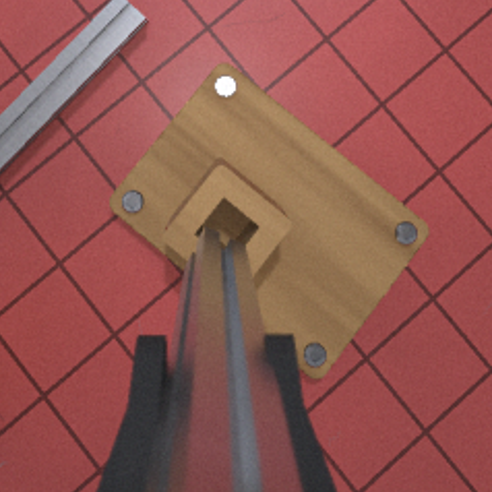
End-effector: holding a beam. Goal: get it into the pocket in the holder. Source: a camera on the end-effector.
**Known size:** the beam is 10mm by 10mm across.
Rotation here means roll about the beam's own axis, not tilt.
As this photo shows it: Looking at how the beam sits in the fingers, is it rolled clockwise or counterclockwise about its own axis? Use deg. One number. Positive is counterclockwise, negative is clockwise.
-26

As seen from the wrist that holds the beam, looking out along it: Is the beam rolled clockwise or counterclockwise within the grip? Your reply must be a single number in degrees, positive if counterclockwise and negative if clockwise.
-26

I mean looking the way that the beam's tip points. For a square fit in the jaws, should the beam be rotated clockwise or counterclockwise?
counterclockwise
